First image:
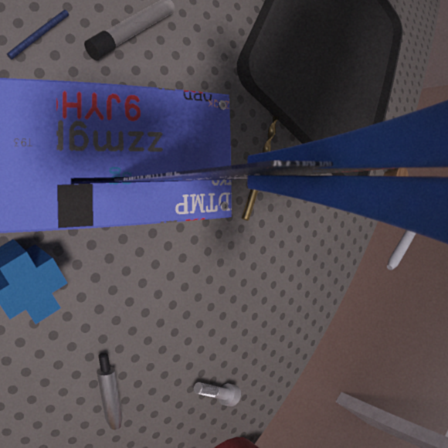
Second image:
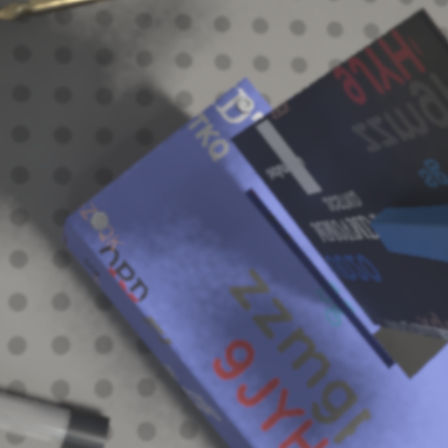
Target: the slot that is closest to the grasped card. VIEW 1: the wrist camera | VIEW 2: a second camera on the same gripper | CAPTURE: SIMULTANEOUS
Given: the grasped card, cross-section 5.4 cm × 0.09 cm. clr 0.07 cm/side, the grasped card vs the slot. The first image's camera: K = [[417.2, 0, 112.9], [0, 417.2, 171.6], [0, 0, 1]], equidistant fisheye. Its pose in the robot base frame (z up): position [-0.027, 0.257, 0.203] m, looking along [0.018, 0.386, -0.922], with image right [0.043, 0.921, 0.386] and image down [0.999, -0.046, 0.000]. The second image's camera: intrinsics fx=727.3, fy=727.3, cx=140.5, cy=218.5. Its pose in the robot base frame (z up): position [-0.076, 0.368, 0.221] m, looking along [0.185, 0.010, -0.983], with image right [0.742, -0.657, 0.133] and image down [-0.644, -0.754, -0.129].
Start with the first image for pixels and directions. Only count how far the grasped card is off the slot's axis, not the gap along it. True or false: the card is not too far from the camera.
False
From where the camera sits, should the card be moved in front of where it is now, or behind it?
in front
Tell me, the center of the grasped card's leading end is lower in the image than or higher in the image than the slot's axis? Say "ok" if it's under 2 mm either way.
ok
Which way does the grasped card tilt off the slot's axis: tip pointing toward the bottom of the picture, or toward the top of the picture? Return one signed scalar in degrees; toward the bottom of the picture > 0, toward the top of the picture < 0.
+3
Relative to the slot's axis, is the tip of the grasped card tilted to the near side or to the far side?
far side
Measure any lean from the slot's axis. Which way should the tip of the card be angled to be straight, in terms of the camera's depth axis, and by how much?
Toward the camera, 3°
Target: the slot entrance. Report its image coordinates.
x=136, y=179
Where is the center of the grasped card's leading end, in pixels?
x=178, y=179
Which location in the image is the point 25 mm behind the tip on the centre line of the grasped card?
x=213, y=176
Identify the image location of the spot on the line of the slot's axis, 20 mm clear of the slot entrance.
x=160, y=180
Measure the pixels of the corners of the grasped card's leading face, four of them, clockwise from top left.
x=117, y=178, x=230, y=177, x=230, y=180, x=117, y=181
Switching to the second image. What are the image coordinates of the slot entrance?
x=319, y=278
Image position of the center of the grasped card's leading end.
x=303, y=231
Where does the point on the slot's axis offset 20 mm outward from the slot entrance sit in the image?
x=354, y=273
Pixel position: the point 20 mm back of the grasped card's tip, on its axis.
x=337, y=227
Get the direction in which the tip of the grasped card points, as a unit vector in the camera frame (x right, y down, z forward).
[-0.12, 0.06, 0.99]
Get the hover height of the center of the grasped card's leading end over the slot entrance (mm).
11.5 mm
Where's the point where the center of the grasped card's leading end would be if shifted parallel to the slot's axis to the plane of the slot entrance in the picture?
x=286, y=236
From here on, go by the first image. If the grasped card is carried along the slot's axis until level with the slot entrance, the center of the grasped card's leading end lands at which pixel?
x=163, y=179
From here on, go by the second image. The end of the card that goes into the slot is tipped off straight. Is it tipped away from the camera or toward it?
away
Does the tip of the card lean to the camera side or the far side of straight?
It leans to the far side, by 2°.
